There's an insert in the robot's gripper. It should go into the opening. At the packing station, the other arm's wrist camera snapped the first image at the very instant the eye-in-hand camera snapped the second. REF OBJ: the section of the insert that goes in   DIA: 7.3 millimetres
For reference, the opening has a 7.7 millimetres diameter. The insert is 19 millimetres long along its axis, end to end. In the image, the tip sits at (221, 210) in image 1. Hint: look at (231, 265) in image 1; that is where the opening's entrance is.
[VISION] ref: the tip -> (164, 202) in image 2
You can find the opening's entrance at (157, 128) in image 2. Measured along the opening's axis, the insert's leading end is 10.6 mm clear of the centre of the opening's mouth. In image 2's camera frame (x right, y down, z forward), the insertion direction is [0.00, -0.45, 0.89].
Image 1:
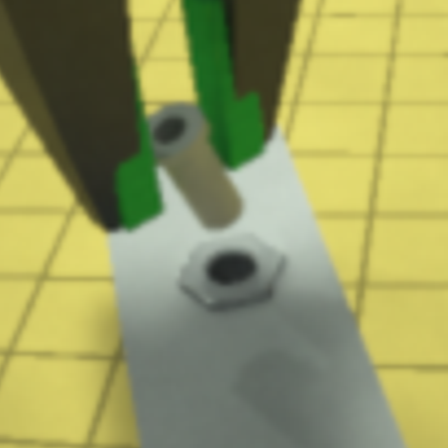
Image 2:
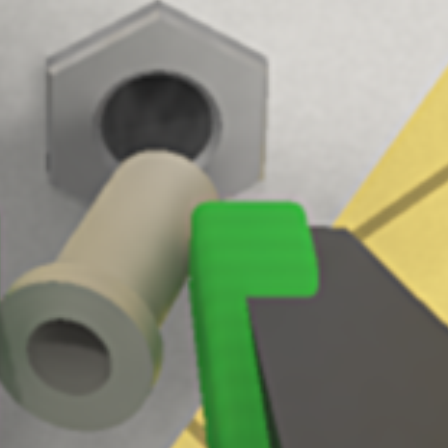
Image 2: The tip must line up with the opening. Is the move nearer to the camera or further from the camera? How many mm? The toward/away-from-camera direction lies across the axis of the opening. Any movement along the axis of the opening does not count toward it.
further, 0.1 mm
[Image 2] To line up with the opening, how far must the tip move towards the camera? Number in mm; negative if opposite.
-0.1
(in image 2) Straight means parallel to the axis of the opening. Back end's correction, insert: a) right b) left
a
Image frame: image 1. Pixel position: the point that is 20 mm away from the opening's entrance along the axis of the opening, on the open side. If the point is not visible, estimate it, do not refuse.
(212, 157)
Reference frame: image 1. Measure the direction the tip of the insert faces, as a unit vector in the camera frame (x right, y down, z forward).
[0.27, 0.62, 0.74]
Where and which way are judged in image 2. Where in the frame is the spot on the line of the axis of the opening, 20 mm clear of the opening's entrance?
(172, 281)
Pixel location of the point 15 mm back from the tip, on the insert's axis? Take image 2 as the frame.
(89, 324)
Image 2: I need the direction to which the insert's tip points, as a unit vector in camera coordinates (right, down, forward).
[0.33, -0.43, 0.84]
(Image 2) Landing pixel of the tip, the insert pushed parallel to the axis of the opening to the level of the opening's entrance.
(156, 127)
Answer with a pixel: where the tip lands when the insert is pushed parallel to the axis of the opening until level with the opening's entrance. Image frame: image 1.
(230, 265)
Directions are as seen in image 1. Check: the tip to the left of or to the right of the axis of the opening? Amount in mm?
left, 0.1 mm
